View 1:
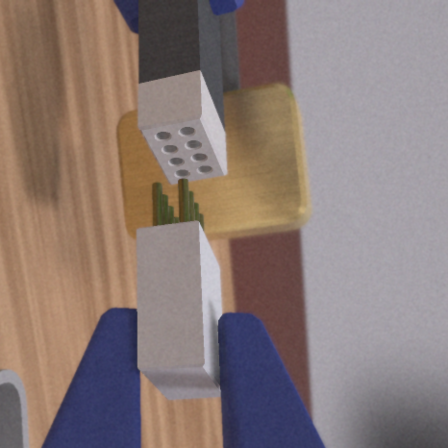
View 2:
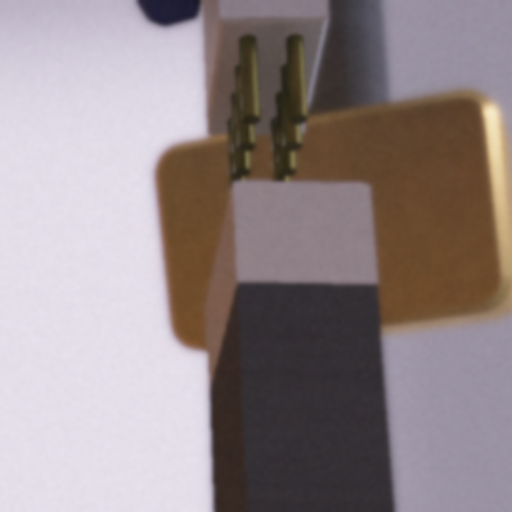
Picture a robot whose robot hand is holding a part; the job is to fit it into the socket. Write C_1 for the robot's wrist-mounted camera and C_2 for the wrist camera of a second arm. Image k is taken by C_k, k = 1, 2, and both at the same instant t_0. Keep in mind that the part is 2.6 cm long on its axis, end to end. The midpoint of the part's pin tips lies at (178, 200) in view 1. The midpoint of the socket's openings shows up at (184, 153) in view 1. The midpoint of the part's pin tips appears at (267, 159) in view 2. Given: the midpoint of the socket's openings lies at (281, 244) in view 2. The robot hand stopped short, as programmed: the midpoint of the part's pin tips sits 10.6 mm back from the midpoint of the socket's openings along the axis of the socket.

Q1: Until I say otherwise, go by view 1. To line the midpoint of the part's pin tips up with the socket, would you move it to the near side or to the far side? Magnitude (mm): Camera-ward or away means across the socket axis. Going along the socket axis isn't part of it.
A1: Far side, 5 mm
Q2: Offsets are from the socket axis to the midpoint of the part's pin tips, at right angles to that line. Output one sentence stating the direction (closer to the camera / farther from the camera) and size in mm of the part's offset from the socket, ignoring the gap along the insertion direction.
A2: The part is 5 mm closer to the camera.
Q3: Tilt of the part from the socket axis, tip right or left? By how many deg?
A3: 0 degrees
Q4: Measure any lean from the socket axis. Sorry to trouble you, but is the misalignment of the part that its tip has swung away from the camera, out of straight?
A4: No
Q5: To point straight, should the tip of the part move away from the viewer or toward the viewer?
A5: away
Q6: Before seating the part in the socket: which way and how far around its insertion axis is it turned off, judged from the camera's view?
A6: clockwise 3°
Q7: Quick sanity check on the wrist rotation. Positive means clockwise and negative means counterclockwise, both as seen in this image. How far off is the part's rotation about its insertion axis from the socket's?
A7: 3°
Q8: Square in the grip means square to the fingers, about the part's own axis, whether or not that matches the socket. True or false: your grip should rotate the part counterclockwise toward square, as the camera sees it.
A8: False
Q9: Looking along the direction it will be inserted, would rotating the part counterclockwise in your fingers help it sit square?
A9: No
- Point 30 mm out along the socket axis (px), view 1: (189, 345)
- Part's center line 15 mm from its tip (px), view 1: (181, 302)
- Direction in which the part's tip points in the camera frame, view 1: [0.03, -0.92, 0.38]
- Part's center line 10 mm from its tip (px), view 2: (262, 49)
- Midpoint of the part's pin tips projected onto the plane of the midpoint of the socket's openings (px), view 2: (273, 279)
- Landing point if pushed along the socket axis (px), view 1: (177, 136)
